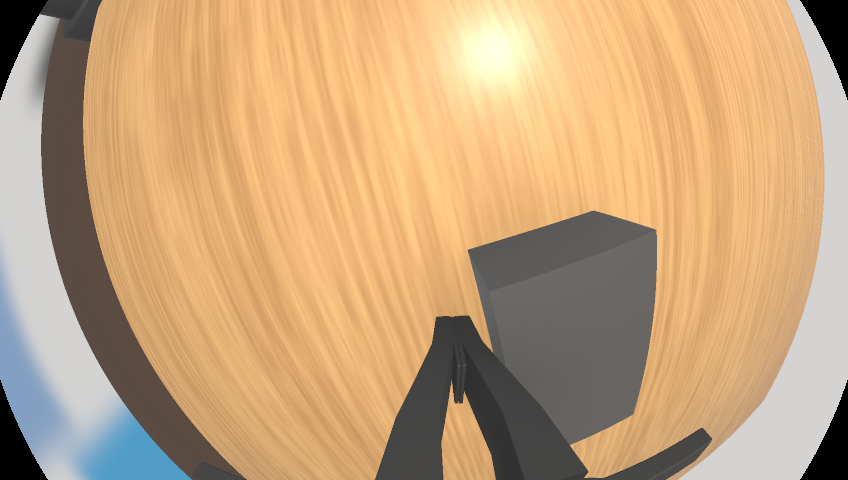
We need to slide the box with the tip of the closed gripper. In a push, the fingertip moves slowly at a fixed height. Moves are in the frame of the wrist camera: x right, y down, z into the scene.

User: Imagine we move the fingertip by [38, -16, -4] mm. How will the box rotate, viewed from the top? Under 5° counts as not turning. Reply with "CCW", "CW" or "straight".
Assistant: CW
